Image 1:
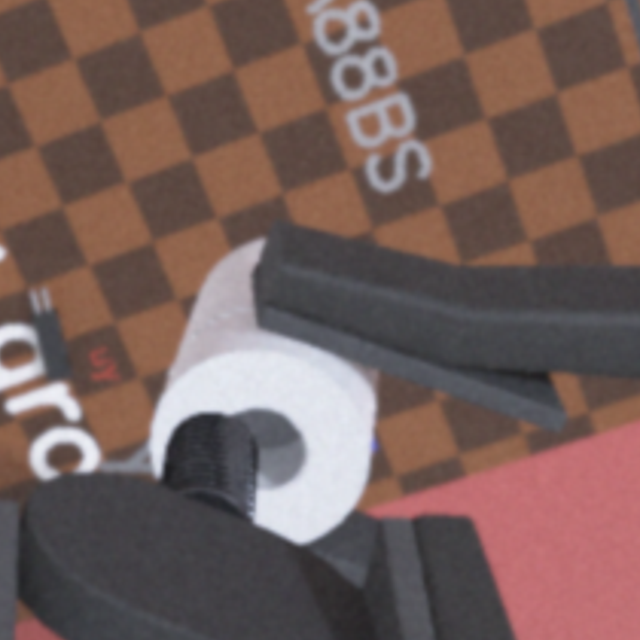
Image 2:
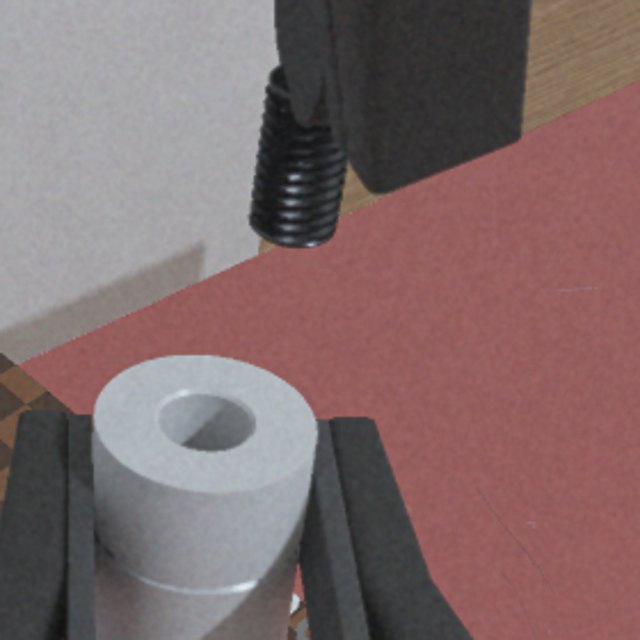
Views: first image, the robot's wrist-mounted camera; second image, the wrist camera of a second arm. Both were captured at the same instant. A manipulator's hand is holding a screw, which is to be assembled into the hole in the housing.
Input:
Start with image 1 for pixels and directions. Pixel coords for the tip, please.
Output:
x=211, y=451
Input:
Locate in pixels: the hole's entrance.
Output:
x=258, y=451
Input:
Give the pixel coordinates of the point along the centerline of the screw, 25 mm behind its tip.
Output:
x=192, y=602
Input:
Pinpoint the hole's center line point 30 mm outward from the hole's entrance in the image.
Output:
x=221, y=611
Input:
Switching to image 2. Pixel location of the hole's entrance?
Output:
x=205, y=419
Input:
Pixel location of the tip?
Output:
x=291, y=225
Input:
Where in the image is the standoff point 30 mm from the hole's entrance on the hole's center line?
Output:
x=233, y=125
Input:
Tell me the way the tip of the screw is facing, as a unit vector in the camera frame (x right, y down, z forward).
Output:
[-0.04, 0.82, 0.57]
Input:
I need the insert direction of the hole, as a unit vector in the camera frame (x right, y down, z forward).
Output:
[-0.02, 0.86, 0.51]
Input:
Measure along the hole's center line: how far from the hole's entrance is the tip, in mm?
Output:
17.8 mm
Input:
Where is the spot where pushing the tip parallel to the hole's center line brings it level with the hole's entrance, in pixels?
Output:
x=271, y=387
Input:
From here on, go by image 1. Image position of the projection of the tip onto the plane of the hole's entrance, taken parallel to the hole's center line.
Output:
x=234, y=370
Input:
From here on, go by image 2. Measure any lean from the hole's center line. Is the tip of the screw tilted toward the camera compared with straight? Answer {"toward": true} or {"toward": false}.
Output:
{"toward": false}
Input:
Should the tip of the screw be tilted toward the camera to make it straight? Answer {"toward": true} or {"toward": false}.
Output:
{"toward": true}
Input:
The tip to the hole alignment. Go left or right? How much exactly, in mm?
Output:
Left, 5.8 mm
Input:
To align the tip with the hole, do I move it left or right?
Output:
Left
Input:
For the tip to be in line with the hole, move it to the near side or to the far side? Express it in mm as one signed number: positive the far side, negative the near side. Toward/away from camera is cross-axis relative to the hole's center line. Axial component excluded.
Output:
-6.2
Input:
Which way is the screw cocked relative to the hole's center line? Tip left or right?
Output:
Left
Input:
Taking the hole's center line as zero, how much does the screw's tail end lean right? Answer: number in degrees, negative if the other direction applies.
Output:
2
